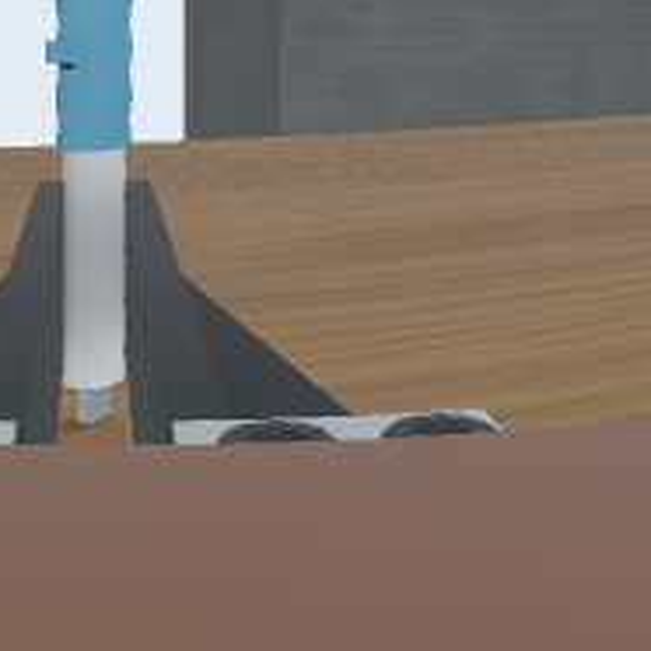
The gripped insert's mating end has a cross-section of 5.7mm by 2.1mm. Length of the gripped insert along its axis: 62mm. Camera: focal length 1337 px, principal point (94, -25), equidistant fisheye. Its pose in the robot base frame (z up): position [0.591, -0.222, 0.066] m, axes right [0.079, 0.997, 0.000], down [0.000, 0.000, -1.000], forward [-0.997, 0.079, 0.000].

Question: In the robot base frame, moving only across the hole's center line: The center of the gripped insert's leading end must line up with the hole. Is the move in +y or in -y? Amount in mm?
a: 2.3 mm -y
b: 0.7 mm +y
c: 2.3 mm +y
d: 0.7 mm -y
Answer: a

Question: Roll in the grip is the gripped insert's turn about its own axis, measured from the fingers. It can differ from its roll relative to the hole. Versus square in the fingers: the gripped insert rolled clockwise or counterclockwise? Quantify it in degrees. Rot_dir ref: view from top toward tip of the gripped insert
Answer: Unclear from this view: probably between 60° clockwise and 23° clockwise. A closer look or another angle would help.

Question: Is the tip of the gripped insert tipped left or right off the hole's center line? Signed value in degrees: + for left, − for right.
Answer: 0

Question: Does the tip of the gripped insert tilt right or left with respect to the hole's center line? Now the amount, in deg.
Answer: 0°

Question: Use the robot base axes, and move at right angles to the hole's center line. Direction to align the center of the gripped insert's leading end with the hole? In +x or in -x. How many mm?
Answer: +x, 1.4 mm

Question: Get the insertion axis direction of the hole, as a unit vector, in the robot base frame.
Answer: [0.00, 0.00, -1.00]

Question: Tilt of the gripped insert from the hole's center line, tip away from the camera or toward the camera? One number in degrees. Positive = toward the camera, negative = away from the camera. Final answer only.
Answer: 0

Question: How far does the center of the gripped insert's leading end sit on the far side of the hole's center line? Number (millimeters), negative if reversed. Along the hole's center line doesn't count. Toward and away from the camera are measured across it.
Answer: +1.5

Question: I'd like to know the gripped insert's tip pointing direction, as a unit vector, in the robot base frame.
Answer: [0.00, 0.00, -1.00]

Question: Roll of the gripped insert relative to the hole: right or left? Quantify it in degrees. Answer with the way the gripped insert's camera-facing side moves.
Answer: Unclear from this view: somewhere between 2° right and 39° right. A closer look or another angle would help.

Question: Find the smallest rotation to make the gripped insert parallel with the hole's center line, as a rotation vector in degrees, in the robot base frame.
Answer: [0, 0, 0]

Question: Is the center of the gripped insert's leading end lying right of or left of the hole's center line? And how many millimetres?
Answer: Right, 2.2 mm

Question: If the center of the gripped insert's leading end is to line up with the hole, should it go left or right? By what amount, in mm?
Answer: Left, 2.2 mm

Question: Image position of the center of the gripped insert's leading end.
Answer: (94, 416)

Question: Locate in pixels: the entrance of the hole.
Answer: (76, 424)

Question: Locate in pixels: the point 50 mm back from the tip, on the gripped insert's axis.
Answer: (94, 23)

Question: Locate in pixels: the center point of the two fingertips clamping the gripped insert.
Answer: (94, 250)

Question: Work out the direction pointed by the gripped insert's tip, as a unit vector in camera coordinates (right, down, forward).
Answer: [0.00, 1.00, 0.00]

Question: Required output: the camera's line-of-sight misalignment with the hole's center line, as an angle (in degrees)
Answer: 71°

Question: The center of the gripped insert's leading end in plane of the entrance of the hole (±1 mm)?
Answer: Yes

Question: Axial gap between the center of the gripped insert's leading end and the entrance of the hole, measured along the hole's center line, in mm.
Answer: 0.6 mm

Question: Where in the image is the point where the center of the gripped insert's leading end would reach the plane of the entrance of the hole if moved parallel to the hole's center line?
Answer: (94, 420)
